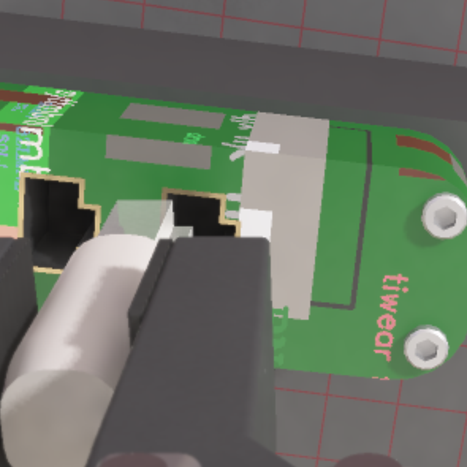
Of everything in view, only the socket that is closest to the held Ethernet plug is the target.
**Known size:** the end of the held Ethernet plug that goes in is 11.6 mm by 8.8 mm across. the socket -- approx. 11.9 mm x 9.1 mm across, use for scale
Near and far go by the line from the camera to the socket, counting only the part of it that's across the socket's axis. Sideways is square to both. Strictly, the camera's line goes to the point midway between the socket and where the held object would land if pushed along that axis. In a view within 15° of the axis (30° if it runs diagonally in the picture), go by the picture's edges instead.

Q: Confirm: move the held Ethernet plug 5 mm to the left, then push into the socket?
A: No. That move goes the wrong way. Swing the held Ethernet plug's tail end 3.2° toward the viewer, pivoting on its tip. Turn it 6.8° clockwise, as seen from its tail end. Move the held Ethernet plug 5 mm to the right. Then slide it straight in.
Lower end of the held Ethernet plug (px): (148, 244)
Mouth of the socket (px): (190, 239)
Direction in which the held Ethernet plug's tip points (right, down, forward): [-0.01, -0.39, 0.92]
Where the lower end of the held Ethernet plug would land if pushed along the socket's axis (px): (158, 223)
